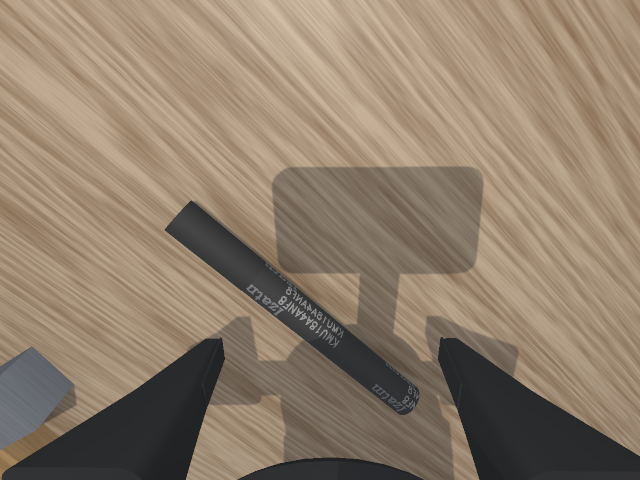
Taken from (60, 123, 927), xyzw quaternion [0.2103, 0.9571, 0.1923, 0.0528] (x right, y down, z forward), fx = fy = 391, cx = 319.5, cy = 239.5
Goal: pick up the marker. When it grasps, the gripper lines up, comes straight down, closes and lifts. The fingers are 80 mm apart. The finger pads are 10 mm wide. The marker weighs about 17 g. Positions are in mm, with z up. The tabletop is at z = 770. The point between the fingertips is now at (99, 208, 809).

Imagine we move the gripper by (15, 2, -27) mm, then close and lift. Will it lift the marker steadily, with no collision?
No.

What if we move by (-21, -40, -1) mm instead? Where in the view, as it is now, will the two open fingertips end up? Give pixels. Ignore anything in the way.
(218, 236) and (461, 234)

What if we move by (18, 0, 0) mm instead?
(184, 363) and (394, 363)
